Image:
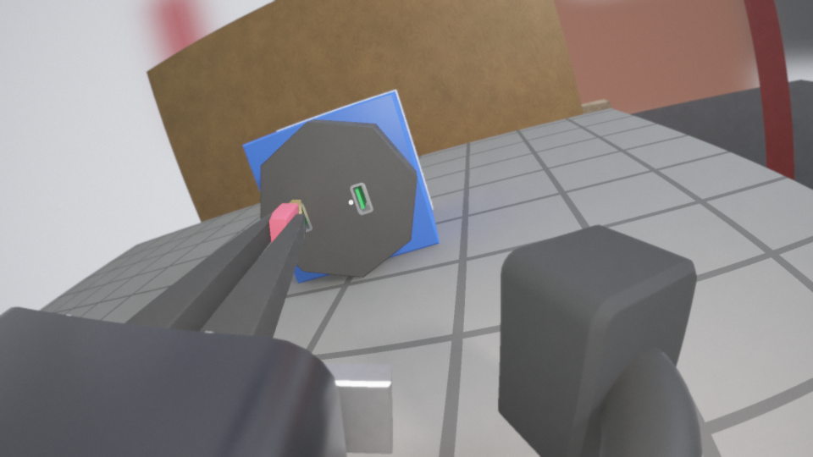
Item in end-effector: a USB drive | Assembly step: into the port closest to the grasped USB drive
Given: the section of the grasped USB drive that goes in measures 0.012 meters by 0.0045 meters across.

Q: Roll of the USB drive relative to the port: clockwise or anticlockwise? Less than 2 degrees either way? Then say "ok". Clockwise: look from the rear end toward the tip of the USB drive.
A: Clockwise
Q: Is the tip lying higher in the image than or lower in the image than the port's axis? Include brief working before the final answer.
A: Tip at (297, 212), port at (301, 218)
Gap along the axis ≈ 1.4 mm
Pushed straight in, it lands at (297, 211)
Its miss has a component of 6.8 px toward the top of the picture
Scale that way ≈ 2.04 px/mm
Offset = 6.8 / 2.04 = 3.3 mm
Final answer: Higher
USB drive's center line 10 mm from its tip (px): (291, 218)
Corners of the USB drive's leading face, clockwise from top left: (291, 199), (301, 199), (302, 224), (293, 224)
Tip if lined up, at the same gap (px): (300, 218)
